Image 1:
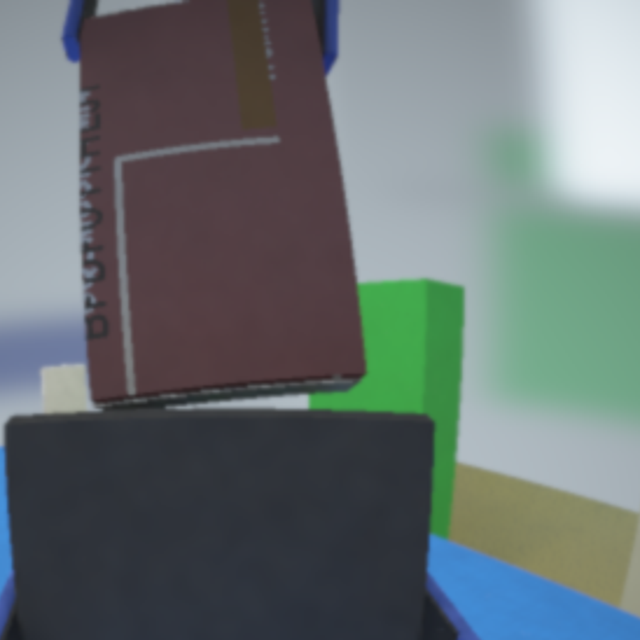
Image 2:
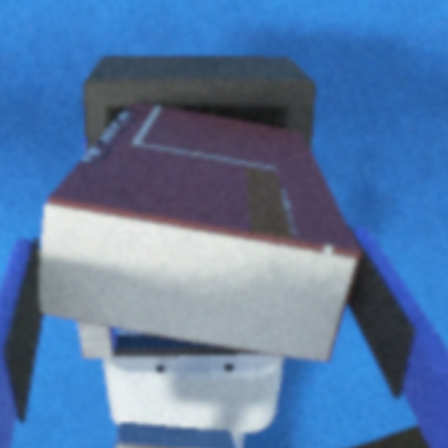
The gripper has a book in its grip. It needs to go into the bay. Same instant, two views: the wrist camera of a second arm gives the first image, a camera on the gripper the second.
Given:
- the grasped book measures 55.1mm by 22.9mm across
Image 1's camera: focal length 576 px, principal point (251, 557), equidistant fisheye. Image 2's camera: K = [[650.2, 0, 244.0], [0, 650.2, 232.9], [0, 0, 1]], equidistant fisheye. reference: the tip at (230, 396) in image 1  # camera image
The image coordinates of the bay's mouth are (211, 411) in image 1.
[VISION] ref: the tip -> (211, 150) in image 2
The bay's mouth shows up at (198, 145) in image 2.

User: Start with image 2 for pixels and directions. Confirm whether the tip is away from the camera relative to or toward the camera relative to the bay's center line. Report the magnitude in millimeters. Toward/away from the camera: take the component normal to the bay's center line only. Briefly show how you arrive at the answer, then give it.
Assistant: Image 2: tip at (211, 150), bay at (198, 145)
Image 1: tip at (230, 396), bay at (211, 411)
Let g be the gap along the axis, d the offset away from image 2's camera, and s the offset to the right in image 2
s ≈ 4.0 mm
In image 2 it looks 1.9 mm out along the axis: 0.29 g + 0.96 d - 0.03 s = 1.9
In image 1 it looks 3.3 mm out along the axis: 1.0 g + 0.02 d = 3.3
Solving: g = 3.3 mm, d = 1.1 mm
Final answer: Away, 1.1 mm

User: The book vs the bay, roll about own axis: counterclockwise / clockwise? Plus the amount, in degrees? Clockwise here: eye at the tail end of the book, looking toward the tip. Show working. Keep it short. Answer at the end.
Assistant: Across its tip, its midline runs from (129, 135) to (292, 165)
Matched to the bay, that would run from (128, 149) to (294, 152)
So it's rolled about 9° clockwise
Final answer: Clockwise, 9°

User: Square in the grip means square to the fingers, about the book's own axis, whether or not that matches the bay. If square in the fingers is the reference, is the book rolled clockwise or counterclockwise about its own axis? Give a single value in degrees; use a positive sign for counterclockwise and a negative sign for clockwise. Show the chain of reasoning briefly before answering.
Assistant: Across its tip, its midline runs from (129, 135) to (292, 165)
Square in the fingers, that would run from (128, 149) to (294, 151)
So it's rolled about 10° clockwise
Final answer: -10

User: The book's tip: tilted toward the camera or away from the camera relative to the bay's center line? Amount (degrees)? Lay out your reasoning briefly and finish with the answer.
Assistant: Tip at (211, 150)
50 mm back along its center line: (205, 196)
If it were straight, that would be at (221, 209)
The difference has a component of 14.7 px toward the camera
At about 3.68 px/mm, that's 14.7 / 3.68 = 4.0 mm
Its tail end leans asin(4.0 / 50) = 5° that way, so its tip points away from the camera
Final answer: Away, 5°

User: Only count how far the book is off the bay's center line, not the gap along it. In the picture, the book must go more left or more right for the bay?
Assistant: More left

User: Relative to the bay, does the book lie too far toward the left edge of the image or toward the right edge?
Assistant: It lies too far toward the right edge.

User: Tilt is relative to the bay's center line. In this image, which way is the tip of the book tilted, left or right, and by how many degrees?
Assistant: Right, 4 degrees

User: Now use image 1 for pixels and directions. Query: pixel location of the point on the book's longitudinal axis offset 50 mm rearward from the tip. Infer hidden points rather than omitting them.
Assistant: (212, 186)

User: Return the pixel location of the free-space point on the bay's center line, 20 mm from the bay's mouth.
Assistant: (211, 320)

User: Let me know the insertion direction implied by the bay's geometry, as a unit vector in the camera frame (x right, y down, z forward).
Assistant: [0.00, 0.97, 0.23]

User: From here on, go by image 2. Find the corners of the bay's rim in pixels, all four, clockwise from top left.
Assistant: (108, 108), (287, 108), (283, 182), (111, 183)

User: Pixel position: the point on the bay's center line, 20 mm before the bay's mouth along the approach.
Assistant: (200, 165)

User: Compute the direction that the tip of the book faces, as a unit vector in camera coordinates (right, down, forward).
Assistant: [-0.02, -0.35, 0.94]

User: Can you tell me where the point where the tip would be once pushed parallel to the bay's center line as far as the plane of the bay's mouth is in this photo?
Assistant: (210, 147)

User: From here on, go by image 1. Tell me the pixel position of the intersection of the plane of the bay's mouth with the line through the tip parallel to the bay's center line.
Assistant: (230, 411)

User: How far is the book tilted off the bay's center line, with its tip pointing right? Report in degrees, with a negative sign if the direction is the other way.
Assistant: 5

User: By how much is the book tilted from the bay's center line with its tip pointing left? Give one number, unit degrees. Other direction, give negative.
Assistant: -5
